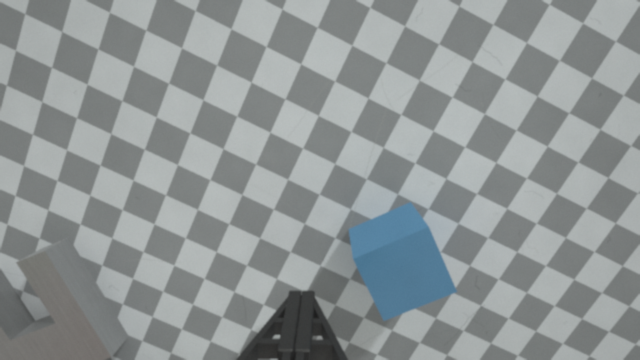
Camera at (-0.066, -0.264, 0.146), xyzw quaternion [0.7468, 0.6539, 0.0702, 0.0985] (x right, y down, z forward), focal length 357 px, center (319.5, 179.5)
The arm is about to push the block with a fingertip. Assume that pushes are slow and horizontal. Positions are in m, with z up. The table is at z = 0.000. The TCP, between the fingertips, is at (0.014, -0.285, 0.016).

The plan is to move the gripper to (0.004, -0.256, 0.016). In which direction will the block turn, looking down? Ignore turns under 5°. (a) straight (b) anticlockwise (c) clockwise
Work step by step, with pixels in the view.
The push goes from (301, 298) to (371, 268).
In the view, it goes mostly right.
The center of mass is at (398, 257).
The push's line passes through the center of mass.
Pushing right, through the center of mass, slides it with almost no turn.
Answer: a

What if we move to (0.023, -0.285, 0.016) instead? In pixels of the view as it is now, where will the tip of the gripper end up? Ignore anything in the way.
(305, 318)

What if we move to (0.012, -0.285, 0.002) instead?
(303, 278)
